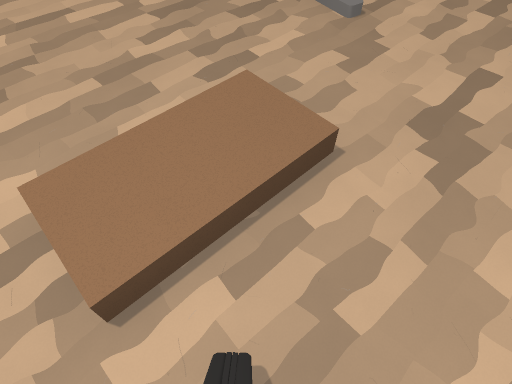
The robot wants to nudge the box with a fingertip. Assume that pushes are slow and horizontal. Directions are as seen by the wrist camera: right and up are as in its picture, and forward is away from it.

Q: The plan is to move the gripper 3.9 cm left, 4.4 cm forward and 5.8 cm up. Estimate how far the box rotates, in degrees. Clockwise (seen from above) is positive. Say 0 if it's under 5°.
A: 14

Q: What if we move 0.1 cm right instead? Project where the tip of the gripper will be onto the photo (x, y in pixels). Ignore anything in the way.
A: (234, 356)
